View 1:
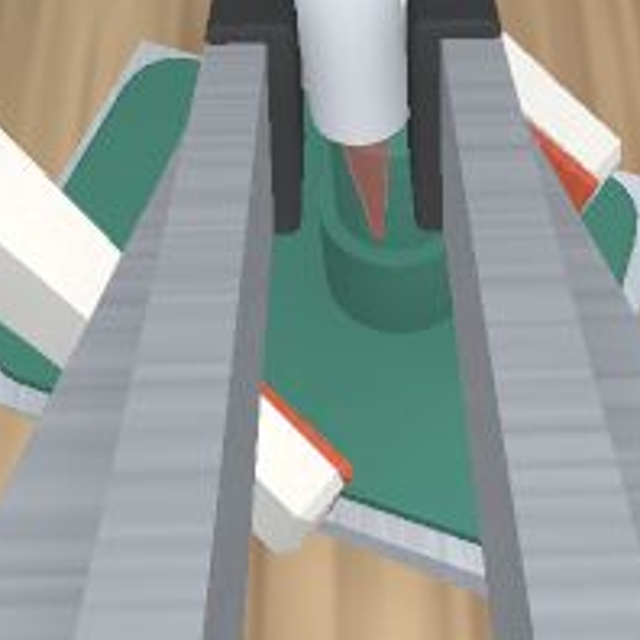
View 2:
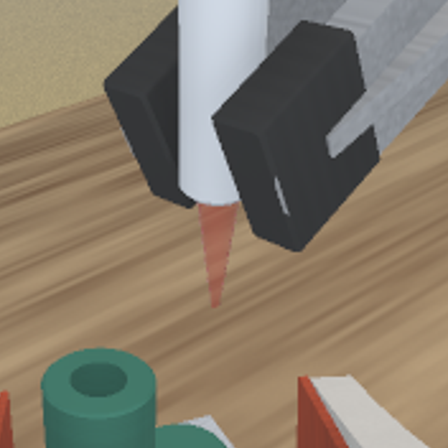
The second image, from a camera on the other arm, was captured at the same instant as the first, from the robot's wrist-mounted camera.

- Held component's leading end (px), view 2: (215, 305)
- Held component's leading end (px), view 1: (378, 235)
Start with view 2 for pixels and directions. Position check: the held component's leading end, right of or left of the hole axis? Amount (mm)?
Right, 14.6 mm
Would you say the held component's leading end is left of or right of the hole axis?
Right
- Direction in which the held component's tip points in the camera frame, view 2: [0.09, 0.75, 0.66]
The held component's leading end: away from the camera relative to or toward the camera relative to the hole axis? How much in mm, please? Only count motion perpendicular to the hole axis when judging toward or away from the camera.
Away, 12.2 mm
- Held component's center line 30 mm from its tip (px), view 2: (220, 91)
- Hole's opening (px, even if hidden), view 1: (391, 99)
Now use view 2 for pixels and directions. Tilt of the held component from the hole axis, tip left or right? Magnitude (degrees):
Right, 2 degrees
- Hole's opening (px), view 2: (98, 379)
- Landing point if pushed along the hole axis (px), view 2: (214, 325)
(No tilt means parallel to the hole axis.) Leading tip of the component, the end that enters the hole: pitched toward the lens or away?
Away
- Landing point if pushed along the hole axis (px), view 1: (379, 252)
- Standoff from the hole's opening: 3.2 mm
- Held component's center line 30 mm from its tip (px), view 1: (348, 16)
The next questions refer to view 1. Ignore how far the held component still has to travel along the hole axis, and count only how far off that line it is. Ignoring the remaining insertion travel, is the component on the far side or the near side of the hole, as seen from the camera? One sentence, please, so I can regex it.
It is on the near side.
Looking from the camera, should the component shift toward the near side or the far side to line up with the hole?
Far side
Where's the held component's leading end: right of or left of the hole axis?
Left
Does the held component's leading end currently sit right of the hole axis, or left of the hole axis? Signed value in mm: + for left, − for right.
2.1
